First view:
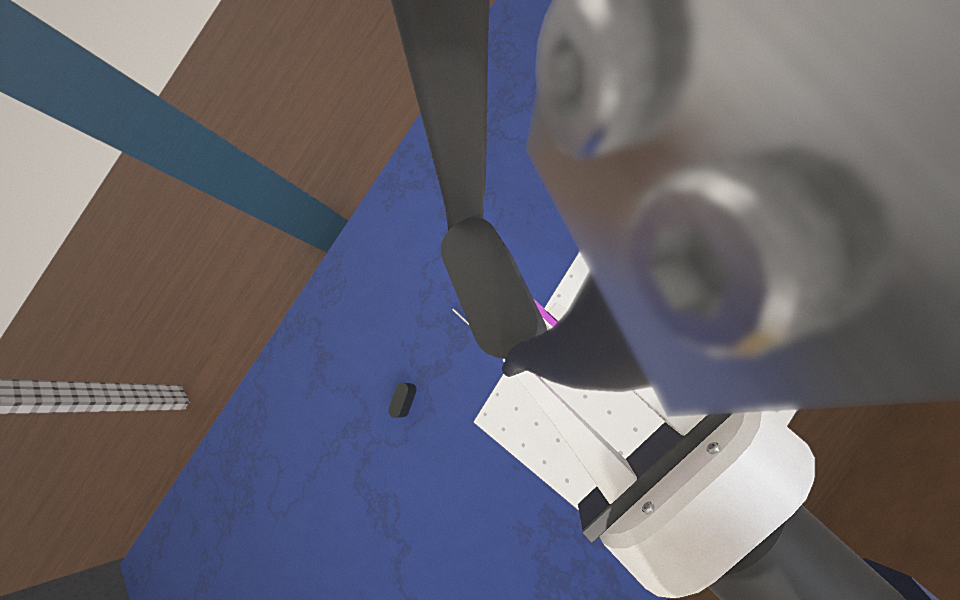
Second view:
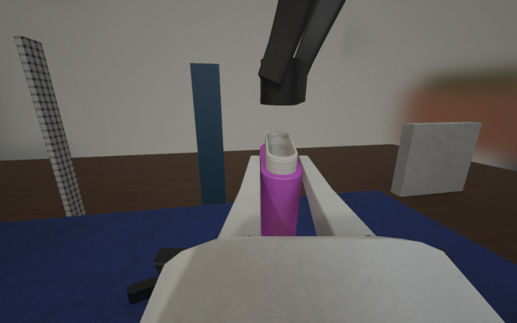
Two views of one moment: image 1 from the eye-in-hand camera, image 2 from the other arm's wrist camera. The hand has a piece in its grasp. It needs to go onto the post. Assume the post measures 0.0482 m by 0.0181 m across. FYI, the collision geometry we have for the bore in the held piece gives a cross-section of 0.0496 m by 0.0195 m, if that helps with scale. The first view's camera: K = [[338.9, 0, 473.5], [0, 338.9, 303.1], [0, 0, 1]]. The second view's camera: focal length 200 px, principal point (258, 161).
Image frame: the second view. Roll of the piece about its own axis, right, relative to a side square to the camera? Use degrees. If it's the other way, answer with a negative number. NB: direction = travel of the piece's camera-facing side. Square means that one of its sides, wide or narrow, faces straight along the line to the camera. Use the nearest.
-13
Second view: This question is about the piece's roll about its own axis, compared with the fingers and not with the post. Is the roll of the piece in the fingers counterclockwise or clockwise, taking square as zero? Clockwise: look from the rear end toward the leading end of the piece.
counterclockwise
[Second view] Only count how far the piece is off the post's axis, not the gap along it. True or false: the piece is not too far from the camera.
False
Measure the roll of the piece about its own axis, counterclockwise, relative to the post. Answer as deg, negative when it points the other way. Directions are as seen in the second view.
-20
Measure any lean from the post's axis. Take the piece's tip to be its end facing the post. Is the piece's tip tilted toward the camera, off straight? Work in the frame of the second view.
Yes.
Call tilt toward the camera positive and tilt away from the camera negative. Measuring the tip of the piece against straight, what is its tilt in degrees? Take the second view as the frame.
+7°
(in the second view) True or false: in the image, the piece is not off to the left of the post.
True
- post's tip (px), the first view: (524, 328)
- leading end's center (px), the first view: (503, 298)
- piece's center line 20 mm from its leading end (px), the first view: (488, 285)
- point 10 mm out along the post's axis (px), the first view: (522, 327)
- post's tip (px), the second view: (279, 142)
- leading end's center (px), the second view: (284, 102)
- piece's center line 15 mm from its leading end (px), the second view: (286, 77)
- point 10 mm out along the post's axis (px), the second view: (280, 127)
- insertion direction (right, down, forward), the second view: [0.00, 0.89, 0.46]
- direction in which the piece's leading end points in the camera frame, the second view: [-0.01, 0.94, 0.35]
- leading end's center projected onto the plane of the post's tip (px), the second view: (282, 136)
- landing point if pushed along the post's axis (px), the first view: (511, 305)
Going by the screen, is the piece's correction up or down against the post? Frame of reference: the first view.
The correction is down on the screen.
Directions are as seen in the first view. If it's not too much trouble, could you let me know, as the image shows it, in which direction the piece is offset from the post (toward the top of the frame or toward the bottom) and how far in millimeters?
Toward the top of the frame, 10.8 mm
